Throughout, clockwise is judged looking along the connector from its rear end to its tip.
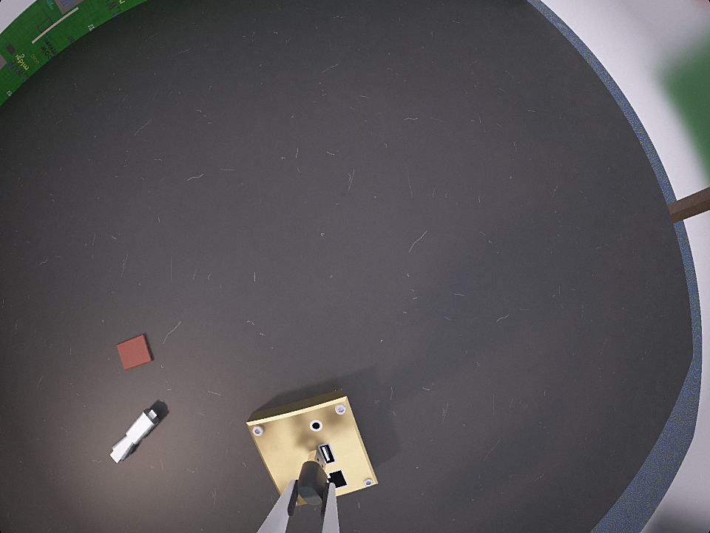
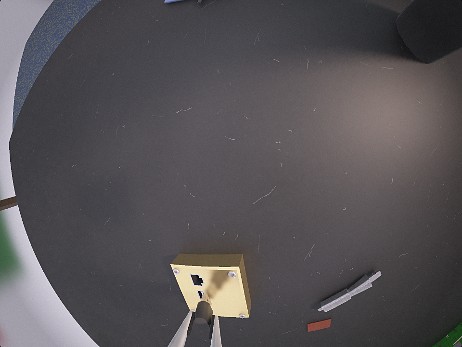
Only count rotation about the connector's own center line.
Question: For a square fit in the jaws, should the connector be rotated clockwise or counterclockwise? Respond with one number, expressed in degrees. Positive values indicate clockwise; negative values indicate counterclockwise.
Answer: 25
